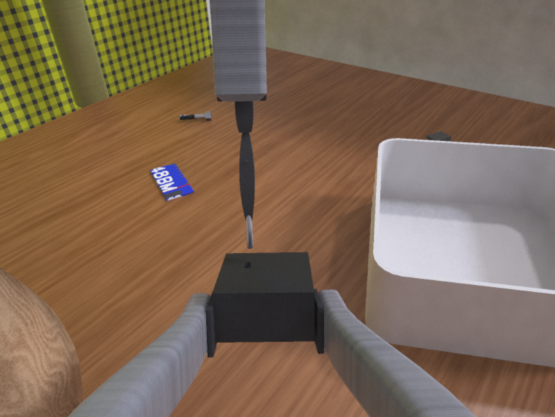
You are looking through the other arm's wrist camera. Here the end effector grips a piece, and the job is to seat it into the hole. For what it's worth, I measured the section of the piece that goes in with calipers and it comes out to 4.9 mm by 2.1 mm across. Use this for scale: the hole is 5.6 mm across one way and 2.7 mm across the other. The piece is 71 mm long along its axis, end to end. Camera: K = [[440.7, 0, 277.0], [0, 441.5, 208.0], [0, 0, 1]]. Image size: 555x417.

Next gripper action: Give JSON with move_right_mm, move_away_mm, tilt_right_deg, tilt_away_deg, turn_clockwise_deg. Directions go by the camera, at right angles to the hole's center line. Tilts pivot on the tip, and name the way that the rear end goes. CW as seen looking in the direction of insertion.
{"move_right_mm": -1.3, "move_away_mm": -3.7, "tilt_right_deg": 0, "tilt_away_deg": 0, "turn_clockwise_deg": 3}
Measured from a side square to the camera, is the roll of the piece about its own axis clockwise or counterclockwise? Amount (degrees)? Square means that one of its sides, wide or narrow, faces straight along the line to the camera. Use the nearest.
Hard to tell from this view: somewhere between 17 degrees clockwise and 15 degrees counterclockwise. I'd look again from closer, or from another side.
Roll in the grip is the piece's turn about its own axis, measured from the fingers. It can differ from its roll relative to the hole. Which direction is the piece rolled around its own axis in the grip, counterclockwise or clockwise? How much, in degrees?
Unclear from this view: somewhere between 22 degrees clockwise and 11 degrees counterclockwise. A closer look or another angle would help.
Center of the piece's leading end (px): (250, 246)
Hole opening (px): (246, 265)
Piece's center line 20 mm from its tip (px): (247, 188)
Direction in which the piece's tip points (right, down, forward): [0.02, 0.97, 0.25]
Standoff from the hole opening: 5.2 mm
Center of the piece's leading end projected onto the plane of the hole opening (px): (250, 260)
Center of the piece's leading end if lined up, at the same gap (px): (246, 250)
